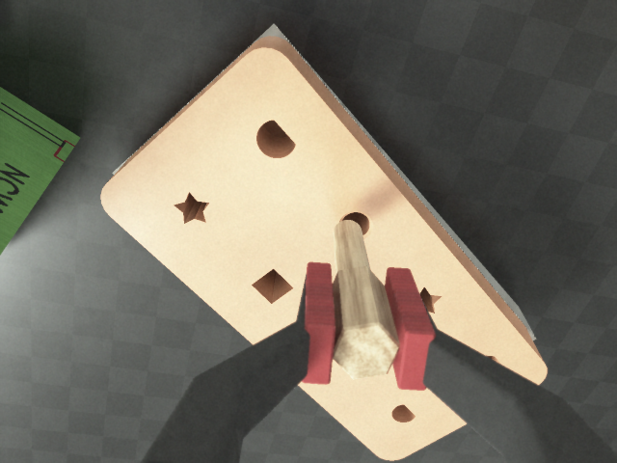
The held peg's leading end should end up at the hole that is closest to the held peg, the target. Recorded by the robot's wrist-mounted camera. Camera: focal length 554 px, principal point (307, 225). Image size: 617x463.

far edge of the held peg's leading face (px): (348, 247)
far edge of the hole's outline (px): (356, 239)
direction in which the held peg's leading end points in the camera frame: [0.01, -0.34, 0.94]
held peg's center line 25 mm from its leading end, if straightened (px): (350, 275)
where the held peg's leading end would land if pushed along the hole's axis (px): (346, 222)

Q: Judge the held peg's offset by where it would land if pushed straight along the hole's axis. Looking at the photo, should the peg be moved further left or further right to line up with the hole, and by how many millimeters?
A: Further right, 3 mm

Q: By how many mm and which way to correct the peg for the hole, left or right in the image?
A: 3 mm right

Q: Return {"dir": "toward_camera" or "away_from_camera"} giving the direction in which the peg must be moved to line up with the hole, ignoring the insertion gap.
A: {"dir": "away_from_camera"}

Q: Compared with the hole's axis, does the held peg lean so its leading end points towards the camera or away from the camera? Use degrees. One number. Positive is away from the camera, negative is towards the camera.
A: 7

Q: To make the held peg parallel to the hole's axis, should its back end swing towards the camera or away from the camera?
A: away

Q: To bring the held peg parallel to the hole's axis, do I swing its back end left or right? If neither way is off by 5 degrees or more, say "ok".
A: ok

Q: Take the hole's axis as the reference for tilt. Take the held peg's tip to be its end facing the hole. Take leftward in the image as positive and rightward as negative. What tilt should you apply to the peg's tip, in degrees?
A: -2°
